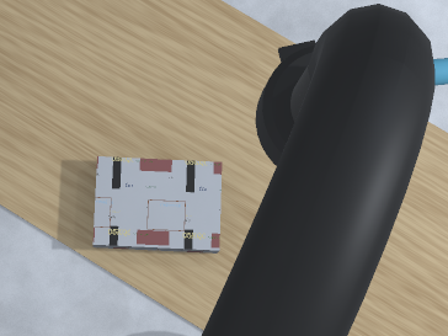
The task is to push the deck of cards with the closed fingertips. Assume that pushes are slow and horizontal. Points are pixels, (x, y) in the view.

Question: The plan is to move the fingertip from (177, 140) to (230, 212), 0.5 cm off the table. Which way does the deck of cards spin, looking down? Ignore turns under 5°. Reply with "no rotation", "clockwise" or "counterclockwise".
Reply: clockwise
